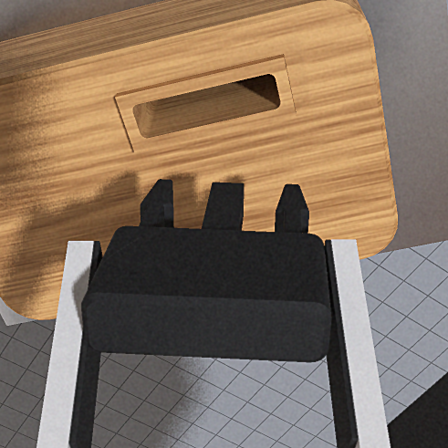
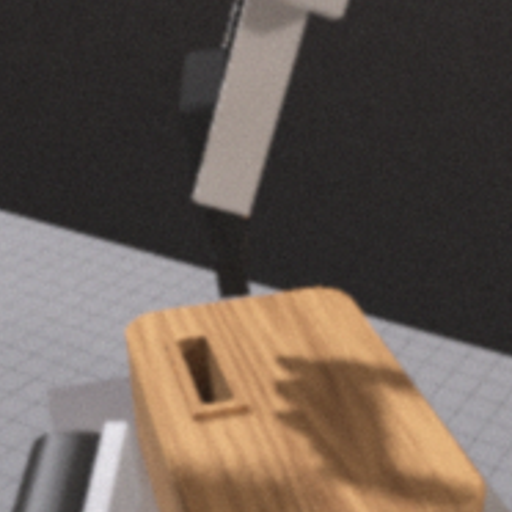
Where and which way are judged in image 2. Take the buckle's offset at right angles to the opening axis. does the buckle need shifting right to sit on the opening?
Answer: no
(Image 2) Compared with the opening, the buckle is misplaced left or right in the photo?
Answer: Right
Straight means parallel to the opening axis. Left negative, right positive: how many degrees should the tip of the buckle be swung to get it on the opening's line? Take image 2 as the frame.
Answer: -6°
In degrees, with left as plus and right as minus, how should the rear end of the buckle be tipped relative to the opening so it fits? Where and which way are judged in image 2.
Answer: -6°
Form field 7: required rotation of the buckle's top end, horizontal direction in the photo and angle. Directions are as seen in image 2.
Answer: Right, 6°
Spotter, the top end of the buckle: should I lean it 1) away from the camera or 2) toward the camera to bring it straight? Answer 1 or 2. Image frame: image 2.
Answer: 1
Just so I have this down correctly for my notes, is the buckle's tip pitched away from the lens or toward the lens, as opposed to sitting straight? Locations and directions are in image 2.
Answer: Away
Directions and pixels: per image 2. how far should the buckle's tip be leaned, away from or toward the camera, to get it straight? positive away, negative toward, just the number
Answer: -3°
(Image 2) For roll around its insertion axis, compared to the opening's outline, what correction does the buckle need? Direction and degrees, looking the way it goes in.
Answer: Counterclockwise 15°
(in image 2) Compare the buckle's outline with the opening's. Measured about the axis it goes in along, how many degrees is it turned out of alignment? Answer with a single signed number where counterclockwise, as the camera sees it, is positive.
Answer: -15 degrees
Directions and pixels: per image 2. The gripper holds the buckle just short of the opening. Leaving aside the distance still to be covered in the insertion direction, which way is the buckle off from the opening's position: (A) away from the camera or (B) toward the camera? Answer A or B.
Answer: A
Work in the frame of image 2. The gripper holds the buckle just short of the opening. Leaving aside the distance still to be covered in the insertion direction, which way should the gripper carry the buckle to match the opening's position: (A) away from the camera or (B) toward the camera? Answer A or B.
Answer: B
